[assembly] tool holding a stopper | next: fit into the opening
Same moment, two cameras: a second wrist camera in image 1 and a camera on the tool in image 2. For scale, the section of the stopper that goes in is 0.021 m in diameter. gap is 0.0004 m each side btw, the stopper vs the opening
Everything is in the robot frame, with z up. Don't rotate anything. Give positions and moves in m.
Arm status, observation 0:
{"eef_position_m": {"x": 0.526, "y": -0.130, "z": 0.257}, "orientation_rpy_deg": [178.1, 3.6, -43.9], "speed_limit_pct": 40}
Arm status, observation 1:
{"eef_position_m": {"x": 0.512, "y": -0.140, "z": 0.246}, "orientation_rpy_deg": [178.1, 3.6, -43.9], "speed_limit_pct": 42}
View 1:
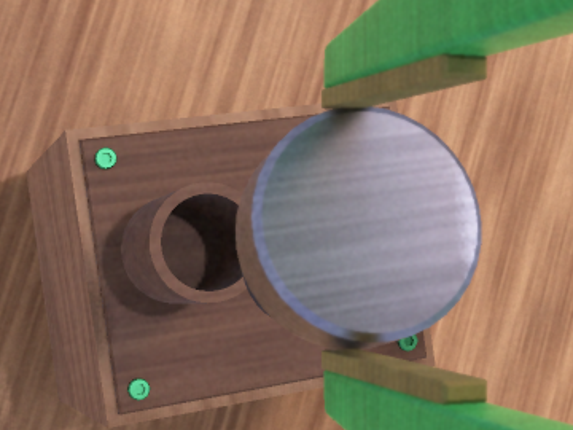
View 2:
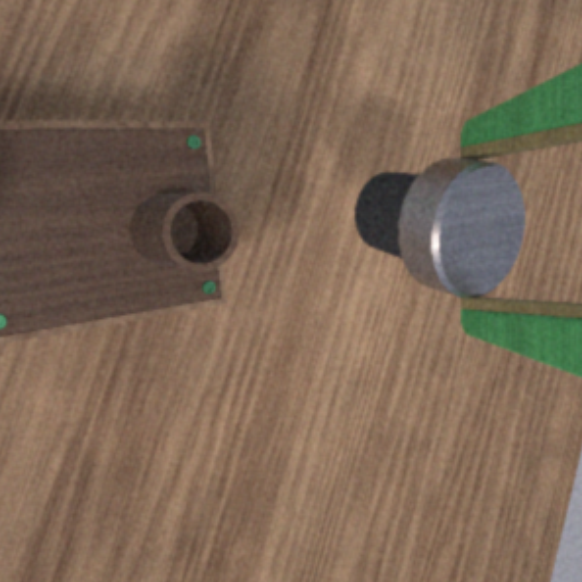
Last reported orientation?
[178.1, 3.6, -43.9]
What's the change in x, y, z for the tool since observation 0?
{"x": -0.014, "y": -0.010, "z": -0.011}
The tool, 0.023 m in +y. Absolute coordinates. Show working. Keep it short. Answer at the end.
Now at {"x": 0.512, "y": -0.140, "z": 0.246}
Move by {"x": 0.000, "y": 0.023, "z": 0.000}
x: 0.512 + 0.000 = 0.512
y: -0.140 + 0.023 = -0.117
z: 0.246 + 0.000 = 0.246
So: {"x": 0.512, "y": -0.117, "z": 0.246}
